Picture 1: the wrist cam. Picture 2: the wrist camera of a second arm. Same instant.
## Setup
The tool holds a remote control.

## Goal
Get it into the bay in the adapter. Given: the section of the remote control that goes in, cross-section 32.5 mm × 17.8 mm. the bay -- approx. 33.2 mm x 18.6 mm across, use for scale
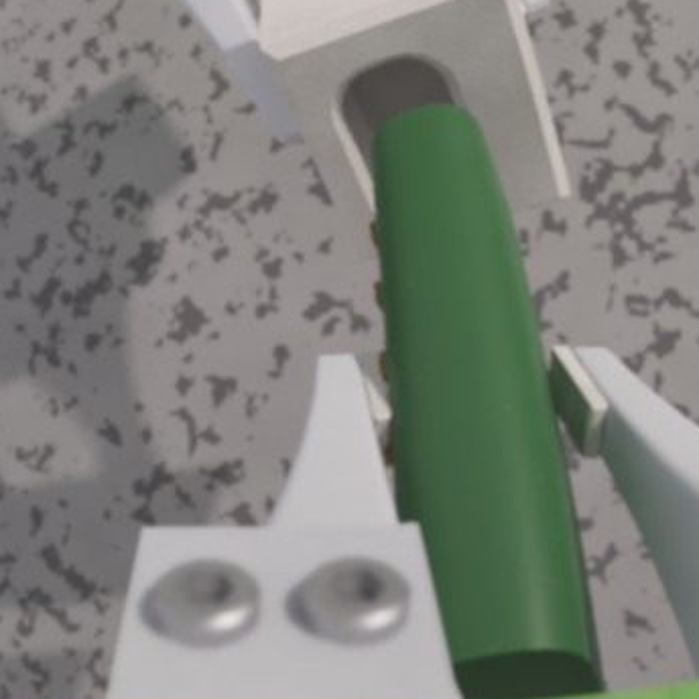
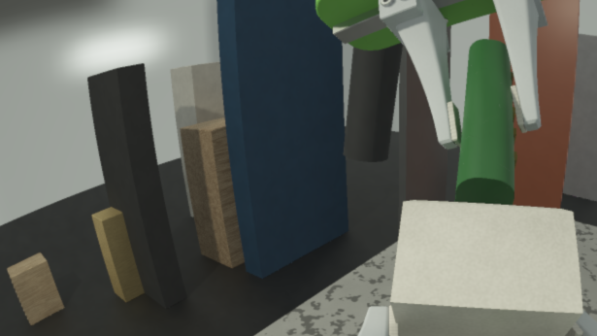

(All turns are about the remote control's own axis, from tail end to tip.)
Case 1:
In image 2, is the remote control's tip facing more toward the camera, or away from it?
toward
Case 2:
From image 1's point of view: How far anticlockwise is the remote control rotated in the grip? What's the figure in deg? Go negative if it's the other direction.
+24
